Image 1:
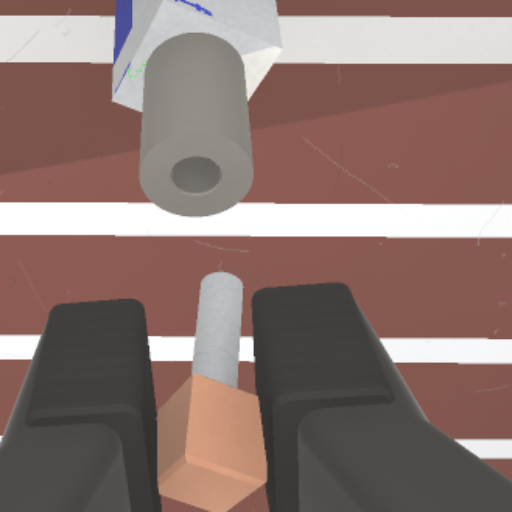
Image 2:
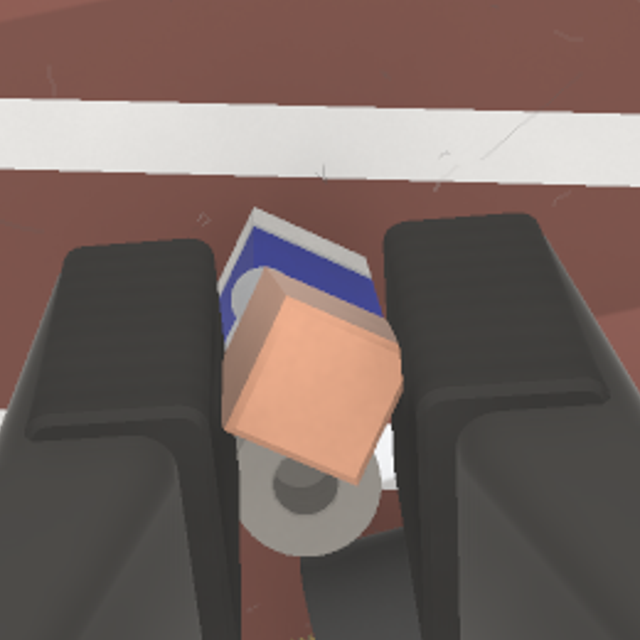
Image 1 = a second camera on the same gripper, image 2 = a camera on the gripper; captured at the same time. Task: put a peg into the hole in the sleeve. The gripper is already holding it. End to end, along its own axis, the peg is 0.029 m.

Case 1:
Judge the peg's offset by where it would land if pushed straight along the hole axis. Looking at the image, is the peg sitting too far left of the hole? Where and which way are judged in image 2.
Yes

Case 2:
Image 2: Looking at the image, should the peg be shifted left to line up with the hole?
No

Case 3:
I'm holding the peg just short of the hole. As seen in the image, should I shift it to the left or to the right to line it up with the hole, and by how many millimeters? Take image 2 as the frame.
To the right, 0.7 mm

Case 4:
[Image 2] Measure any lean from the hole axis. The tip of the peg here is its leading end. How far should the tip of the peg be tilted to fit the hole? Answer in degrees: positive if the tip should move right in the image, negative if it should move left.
+5°

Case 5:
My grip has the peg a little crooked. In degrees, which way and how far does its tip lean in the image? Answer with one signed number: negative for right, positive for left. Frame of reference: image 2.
5°

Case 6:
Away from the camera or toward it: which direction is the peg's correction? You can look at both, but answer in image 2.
Away from the camera.

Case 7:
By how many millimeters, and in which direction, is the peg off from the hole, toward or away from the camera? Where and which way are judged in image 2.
17.4 mm toward the camera
